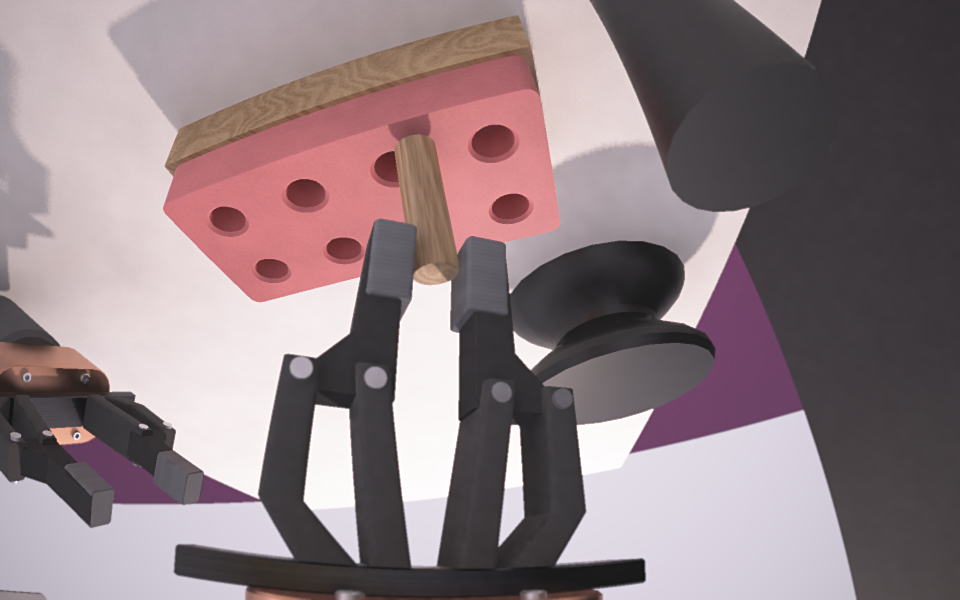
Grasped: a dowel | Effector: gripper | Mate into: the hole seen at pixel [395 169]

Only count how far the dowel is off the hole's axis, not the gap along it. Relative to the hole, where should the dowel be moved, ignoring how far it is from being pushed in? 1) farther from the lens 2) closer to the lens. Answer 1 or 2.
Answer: 1

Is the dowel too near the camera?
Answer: Yes

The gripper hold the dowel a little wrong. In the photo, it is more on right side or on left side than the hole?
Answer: Right side

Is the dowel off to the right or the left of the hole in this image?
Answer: The right

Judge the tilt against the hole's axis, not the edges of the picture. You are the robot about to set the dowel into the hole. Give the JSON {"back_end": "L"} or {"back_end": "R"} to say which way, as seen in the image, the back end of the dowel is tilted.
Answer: {"back_end": "R"}

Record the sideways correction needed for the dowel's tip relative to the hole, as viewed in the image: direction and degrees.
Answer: Right, 5°

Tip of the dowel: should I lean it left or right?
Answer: Right.

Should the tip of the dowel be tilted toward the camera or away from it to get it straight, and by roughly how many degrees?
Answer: Away from the camera, 8°
